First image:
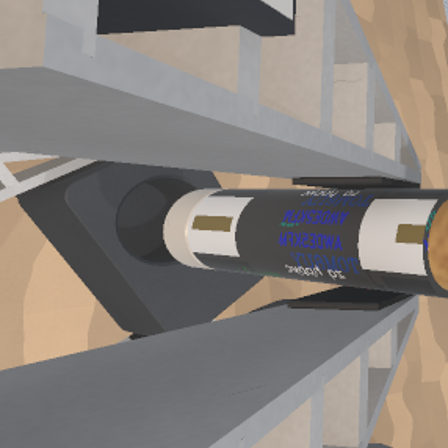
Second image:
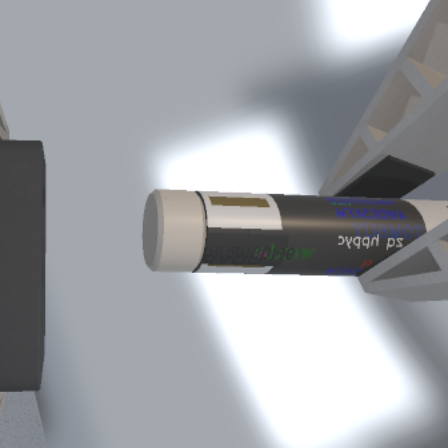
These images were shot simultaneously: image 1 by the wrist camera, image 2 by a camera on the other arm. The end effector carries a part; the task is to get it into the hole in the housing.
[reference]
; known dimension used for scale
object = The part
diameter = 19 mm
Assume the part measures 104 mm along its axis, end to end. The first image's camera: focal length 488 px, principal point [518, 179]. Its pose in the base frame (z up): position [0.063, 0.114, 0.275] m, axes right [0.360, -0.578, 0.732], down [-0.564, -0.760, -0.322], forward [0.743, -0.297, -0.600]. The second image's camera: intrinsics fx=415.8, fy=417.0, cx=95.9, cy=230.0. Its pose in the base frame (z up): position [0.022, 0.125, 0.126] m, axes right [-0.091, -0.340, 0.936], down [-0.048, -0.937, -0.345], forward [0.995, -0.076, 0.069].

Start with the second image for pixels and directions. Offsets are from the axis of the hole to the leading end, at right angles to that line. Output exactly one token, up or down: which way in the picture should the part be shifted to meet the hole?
down

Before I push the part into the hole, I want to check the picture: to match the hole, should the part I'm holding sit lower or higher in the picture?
lower

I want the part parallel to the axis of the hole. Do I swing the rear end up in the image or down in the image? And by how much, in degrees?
up, 1 degree

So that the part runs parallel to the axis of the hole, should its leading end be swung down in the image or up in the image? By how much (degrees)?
down, 1 degree

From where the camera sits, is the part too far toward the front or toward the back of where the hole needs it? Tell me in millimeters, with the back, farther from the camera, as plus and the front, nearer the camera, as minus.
-5 mm

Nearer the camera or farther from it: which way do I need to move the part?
Farther from it.

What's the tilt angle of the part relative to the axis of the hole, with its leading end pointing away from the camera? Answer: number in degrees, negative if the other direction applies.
0

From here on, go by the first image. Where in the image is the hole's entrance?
[169, 220]

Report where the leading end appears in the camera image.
[203, 227]

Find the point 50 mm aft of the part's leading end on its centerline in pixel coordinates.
[356, 237]

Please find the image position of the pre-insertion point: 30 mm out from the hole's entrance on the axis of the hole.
[237, 220]

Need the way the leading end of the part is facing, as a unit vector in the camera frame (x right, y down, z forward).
[-0.89, 0.01, 0.45]

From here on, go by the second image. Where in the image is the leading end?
[149, 230]

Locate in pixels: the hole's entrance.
[43, 235]

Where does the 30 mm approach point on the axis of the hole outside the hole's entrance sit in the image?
[167, 236]

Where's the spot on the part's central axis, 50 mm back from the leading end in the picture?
[353, 236]

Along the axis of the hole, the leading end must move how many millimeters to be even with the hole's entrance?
24 mm

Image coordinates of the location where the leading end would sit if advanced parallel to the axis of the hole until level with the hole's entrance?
[43, 229]

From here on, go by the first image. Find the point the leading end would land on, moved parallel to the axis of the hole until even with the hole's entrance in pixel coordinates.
[149, 226]

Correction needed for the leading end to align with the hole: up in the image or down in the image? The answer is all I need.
up
